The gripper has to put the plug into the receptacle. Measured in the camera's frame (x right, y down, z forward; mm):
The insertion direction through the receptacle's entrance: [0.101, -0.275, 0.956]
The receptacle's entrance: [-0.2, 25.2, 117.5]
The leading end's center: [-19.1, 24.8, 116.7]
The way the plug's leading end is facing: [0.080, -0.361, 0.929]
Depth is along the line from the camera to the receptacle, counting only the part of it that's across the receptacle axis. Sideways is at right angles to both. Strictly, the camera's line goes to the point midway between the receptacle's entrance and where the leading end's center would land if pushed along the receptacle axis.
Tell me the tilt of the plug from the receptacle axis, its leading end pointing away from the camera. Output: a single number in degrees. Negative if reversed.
-4
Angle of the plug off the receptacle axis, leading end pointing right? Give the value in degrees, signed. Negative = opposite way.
-3
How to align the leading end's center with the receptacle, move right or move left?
right
